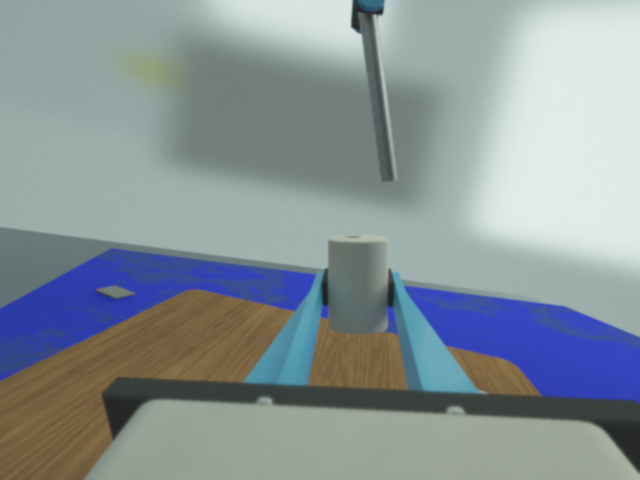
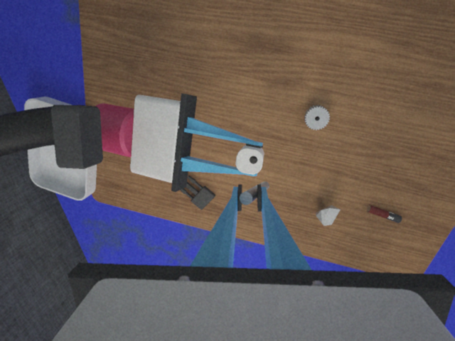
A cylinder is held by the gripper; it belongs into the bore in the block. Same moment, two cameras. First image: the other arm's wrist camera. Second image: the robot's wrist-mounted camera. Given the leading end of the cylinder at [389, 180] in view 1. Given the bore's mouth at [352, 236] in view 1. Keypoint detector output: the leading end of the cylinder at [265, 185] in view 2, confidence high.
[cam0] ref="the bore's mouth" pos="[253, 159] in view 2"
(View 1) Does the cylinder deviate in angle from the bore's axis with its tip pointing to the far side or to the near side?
far side
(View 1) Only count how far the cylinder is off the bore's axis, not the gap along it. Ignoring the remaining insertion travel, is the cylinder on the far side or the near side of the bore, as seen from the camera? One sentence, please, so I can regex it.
It is on the far side.
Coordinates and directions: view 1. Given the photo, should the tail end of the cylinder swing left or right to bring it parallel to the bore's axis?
right
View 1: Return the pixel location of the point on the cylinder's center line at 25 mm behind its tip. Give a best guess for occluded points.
[381, 117]
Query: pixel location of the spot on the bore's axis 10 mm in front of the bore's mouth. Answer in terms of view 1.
[352, 210]
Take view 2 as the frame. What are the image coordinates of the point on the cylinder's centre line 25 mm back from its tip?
[260, 188]
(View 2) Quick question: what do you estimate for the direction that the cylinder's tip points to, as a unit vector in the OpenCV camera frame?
[0.27, -0.03, 0.96]
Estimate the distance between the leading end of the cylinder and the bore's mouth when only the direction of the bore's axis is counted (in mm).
22.0
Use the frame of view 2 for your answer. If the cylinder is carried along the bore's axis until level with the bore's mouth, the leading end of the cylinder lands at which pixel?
[265, 179]
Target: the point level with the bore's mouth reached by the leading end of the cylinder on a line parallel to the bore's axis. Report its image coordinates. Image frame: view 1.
[388, 233]
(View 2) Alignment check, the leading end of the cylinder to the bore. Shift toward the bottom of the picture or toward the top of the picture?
up
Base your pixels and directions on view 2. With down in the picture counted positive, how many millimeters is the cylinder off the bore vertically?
16.7 mm
